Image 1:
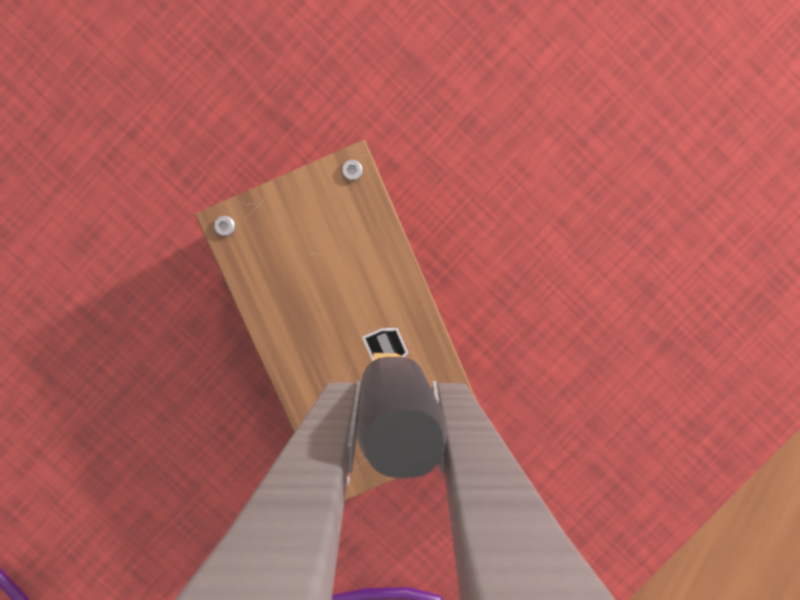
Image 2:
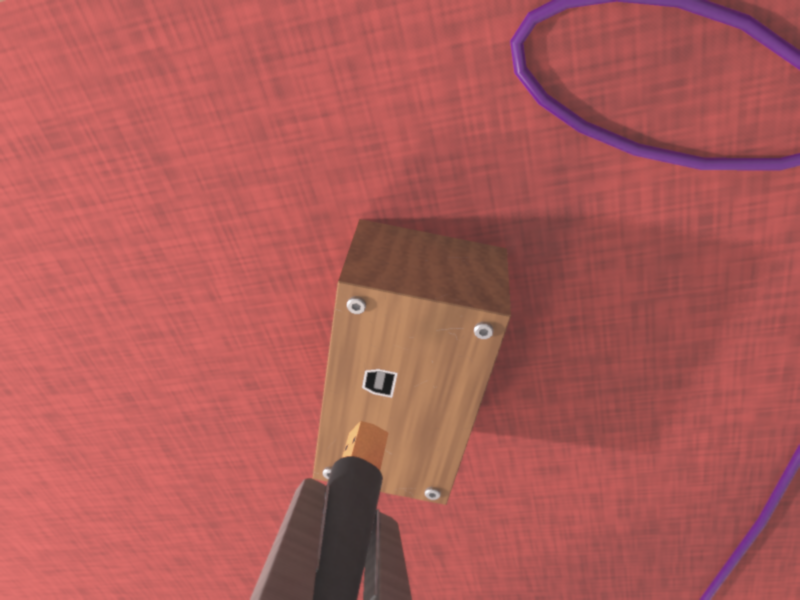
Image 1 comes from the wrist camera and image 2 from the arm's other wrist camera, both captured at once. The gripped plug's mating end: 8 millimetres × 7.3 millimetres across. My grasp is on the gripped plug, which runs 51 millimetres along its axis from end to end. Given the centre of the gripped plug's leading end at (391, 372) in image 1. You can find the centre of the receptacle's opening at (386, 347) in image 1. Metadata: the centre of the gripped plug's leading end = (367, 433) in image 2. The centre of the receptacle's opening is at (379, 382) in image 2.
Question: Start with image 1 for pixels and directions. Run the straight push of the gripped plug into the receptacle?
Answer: Not yet. Swing the gripped plug's rear end 2 deg left, pivoting on its tip. Turn it 24 deg counterclockwise, as seen from its rear end. Shift the gripped plug 1.2 mm left and 2.0 mm toward the top of the picture. Then guide it straight in.
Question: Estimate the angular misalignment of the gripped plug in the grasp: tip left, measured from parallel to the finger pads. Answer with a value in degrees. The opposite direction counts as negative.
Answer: +2
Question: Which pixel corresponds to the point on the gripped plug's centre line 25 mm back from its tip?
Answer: (396, 398)
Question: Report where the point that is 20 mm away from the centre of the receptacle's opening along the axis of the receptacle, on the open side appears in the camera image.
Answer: (385, 362)
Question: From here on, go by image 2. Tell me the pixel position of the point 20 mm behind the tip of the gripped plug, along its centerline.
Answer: (350, 501)
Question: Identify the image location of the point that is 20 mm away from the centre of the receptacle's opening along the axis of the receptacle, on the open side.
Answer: (368, 437)
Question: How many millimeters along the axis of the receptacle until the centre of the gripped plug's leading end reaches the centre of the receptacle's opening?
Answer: 20.9 mm
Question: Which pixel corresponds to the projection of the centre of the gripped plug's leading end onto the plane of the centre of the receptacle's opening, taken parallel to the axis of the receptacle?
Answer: (379, 375)
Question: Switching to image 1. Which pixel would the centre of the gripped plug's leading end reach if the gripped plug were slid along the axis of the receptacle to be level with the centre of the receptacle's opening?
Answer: (391, 355)
